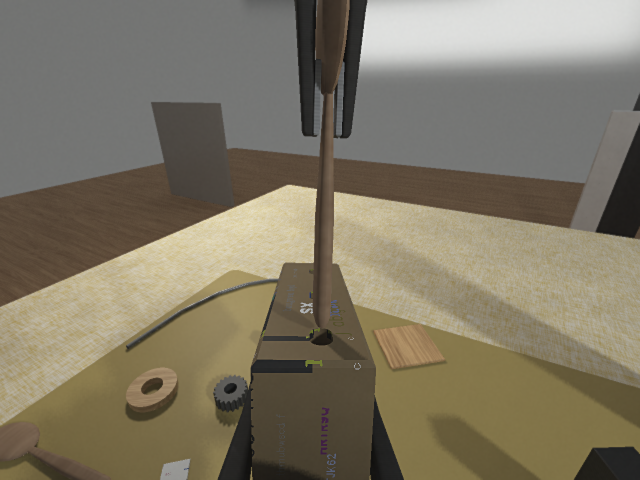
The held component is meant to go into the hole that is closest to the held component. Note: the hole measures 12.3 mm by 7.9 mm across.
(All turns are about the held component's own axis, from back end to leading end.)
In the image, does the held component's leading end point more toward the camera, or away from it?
away
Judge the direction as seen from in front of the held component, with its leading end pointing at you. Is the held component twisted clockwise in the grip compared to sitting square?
yes
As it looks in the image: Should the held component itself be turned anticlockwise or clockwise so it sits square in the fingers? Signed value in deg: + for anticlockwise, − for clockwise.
-7
